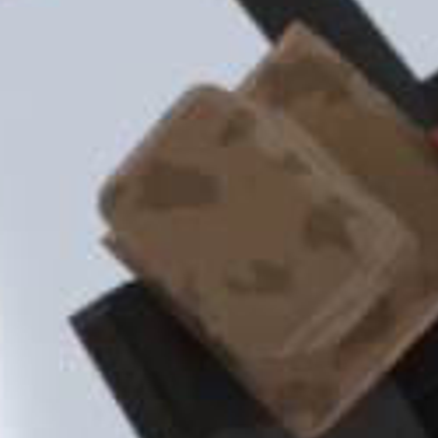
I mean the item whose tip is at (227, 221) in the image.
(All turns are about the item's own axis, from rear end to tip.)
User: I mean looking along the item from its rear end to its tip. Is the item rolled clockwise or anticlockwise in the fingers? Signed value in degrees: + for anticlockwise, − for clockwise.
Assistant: -14
